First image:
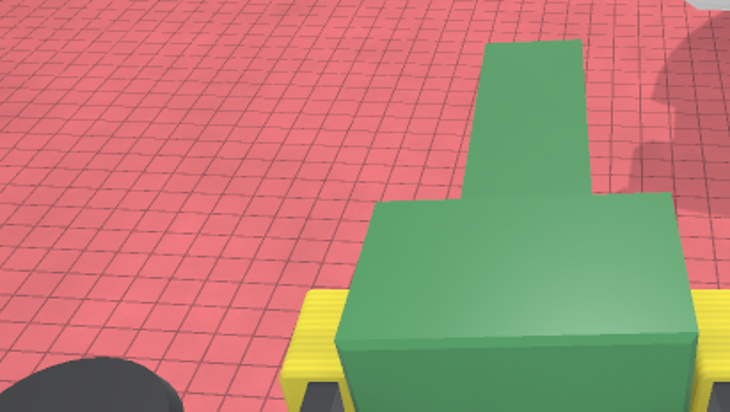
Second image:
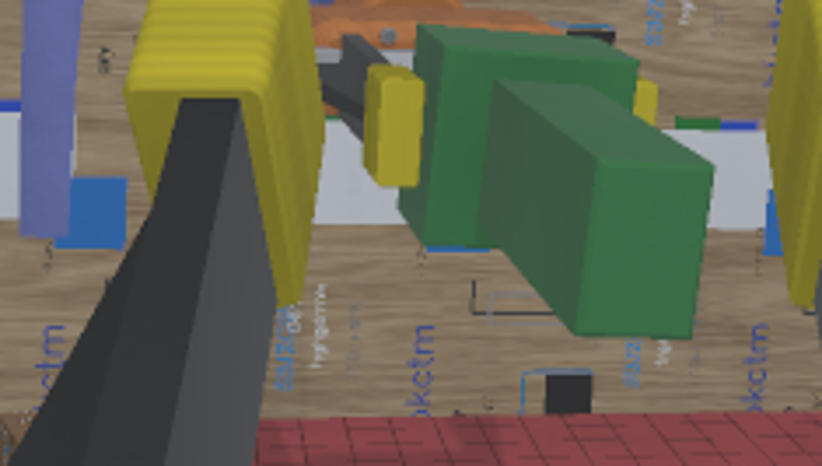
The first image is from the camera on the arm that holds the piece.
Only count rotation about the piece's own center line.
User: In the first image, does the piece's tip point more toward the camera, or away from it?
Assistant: Away

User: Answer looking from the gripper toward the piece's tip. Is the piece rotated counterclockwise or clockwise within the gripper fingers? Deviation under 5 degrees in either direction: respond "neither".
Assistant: neither
